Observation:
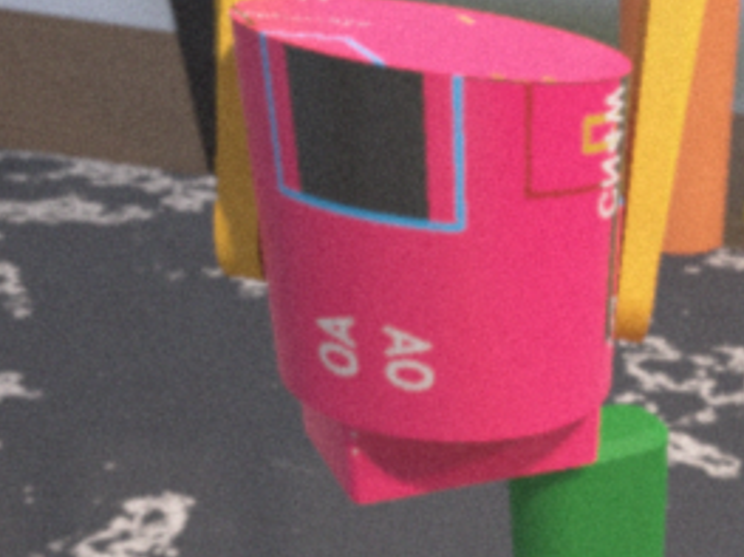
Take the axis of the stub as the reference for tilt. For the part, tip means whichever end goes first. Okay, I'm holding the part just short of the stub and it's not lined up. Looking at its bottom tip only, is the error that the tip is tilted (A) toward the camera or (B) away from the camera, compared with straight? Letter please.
A
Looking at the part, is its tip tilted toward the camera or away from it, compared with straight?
toward
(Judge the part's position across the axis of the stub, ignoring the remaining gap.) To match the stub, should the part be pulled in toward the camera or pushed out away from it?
Pushed out
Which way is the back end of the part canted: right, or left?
It's canted right.
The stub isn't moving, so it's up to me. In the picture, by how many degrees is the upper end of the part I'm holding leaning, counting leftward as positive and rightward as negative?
-3°
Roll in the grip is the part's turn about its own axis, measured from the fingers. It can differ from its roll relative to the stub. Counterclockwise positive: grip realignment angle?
-26°
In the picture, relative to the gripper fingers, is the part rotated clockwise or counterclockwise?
It's rotated counterclockwise.
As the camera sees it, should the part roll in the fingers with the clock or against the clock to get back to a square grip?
with the clock
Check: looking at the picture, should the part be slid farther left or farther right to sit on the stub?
Farther right
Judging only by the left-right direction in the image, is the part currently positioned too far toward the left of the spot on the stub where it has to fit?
Yes
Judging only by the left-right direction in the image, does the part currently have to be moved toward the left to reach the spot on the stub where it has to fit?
No
